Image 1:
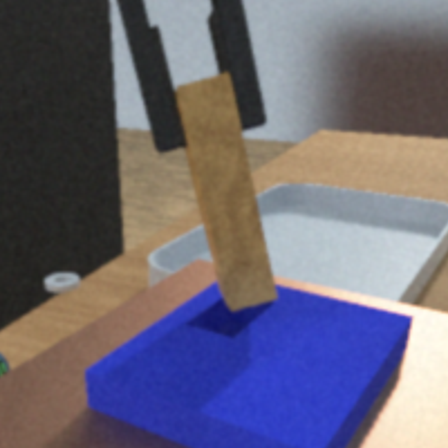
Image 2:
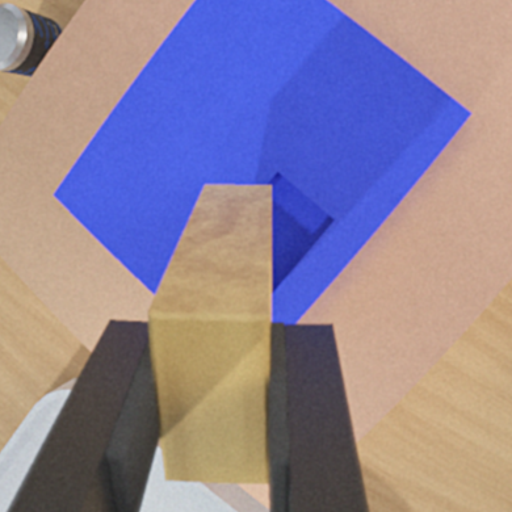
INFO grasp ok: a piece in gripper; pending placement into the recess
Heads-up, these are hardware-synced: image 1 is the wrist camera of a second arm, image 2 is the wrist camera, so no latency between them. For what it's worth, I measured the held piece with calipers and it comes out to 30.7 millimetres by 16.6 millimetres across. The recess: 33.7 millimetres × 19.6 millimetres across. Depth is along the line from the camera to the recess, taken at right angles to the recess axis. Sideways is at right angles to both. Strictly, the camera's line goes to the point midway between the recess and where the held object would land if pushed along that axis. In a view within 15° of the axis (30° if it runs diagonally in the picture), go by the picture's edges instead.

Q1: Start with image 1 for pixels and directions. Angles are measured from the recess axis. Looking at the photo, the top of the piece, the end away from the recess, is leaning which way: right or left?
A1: left
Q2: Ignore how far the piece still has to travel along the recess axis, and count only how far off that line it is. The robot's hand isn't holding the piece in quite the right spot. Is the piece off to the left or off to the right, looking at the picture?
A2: It's off to the right.
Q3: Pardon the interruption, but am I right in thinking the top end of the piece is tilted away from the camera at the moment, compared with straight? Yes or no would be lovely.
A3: Yes
